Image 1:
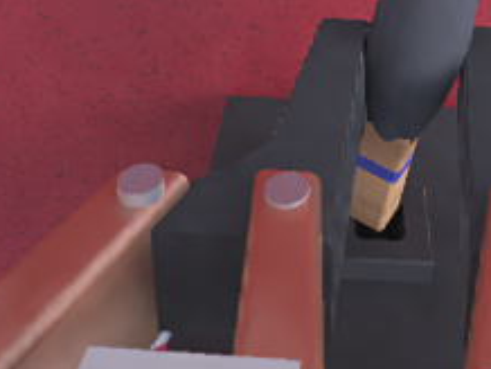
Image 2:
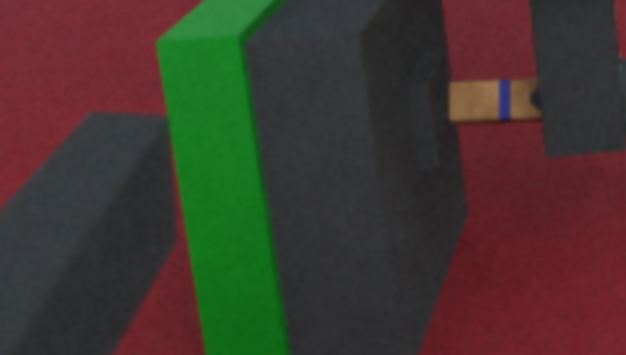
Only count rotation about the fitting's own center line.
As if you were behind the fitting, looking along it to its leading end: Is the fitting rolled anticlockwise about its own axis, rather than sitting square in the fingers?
no
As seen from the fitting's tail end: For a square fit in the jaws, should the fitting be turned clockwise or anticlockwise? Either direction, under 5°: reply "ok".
anticlockwise
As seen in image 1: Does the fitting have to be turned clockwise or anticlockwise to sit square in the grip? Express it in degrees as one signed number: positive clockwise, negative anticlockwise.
-21
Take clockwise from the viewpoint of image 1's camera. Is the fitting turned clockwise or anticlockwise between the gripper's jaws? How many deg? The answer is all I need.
clockwise, 21°
